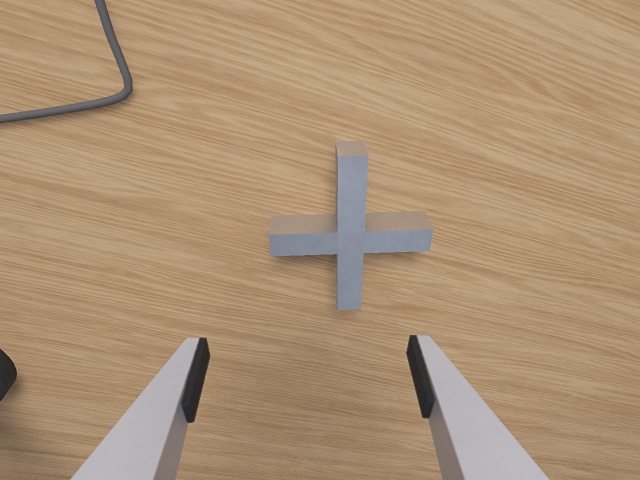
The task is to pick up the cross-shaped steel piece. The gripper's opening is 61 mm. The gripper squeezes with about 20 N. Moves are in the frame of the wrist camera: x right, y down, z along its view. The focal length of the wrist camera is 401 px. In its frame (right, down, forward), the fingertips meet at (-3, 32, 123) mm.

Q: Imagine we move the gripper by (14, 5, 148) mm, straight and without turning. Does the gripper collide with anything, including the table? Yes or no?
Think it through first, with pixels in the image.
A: Path of the gripper's tip: (308, 344) to (335, 294)
Height above the table: 151 mm to 33 mm
Nothing is in the way.
Answer: No

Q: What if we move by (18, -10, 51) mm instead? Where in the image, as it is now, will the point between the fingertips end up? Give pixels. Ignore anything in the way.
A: (352, 291)

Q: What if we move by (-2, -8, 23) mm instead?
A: (304, 305)

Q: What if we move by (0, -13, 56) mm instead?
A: (312, 282)

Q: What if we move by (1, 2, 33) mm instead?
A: (312, 328)
